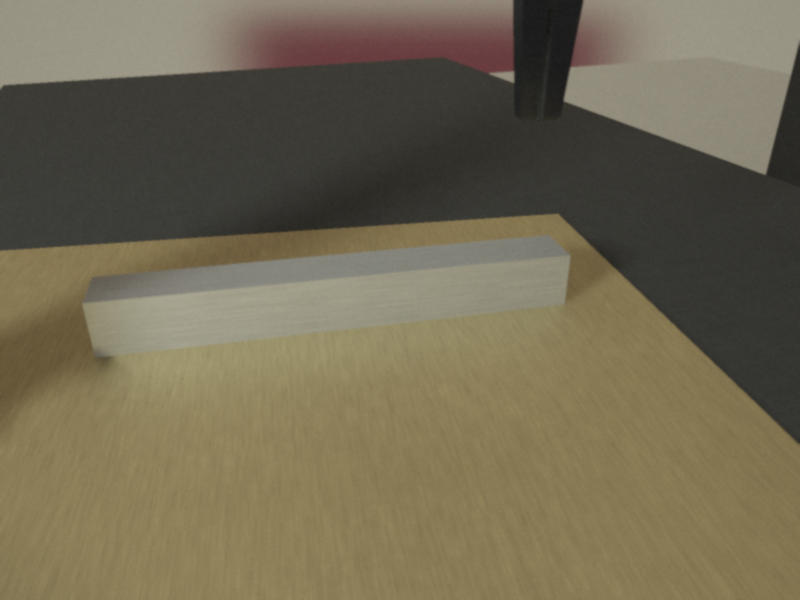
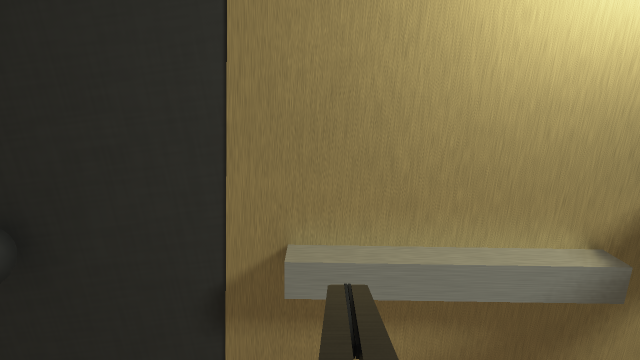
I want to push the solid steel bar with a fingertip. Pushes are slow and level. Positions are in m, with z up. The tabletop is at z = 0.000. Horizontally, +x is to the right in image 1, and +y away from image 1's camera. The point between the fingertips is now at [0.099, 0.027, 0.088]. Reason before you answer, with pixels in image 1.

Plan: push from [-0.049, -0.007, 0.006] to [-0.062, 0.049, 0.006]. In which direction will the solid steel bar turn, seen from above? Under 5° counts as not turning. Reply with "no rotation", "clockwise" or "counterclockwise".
Center of mass: [340, 291]
Path: [124, 371] to [140, 299]
Looking along the push, its line passes 0.084 m left of the center of mass.
Pushing on the left turns it clockwise.
Answer: clockwise
